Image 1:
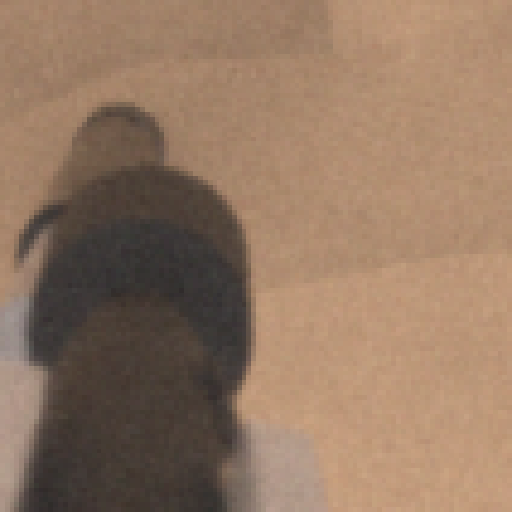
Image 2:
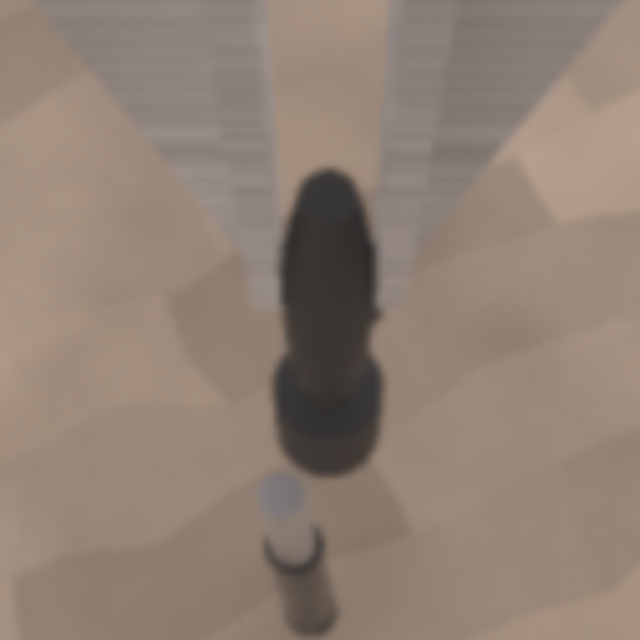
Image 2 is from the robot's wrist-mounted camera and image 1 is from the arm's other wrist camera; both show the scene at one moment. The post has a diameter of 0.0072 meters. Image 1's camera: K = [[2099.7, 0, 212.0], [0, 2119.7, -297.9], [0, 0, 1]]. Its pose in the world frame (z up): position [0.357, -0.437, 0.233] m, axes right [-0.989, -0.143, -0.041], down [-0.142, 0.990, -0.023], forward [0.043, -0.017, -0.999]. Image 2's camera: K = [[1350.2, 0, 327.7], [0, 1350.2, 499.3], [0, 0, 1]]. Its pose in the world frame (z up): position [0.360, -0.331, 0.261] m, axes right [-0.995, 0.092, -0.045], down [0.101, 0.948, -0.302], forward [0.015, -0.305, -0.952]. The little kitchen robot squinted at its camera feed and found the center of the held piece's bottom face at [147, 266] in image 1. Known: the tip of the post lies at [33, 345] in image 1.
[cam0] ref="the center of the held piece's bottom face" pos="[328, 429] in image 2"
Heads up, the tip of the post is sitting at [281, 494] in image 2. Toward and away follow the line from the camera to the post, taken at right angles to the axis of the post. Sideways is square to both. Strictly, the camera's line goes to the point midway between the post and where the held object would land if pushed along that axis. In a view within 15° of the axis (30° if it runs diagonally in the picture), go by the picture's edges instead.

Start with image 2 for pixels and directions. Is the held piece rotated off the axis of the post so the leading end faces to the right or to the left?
left
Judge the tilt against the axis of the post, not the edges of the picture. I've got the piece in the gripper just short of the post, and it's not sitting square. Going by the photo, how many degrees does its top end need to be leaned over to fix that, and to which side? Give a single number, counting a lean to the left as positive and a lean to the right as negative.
2°
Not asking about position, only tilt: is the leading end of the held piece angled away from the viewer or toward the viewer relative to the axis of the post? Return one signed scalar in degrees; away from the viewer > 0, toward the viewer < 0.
1
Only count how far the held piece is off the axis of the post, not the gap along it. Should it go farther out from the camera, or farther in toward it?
Farther in toward the camera, 7 mm.
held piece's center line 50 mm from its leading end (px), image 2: [328, 271]
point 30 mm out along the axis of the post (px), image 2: [262, 420]
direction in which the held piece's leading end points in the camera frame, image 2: [0.00, 0.29, 0.96]
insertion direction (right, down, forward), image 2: [0.04, 0.30, 0.95]
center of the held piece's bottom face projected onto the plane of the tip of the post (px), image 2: [329, 438]
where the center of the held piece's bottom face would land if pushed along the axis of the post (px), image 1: [151, 254]
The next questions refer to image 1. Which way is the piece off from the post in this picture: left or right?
right
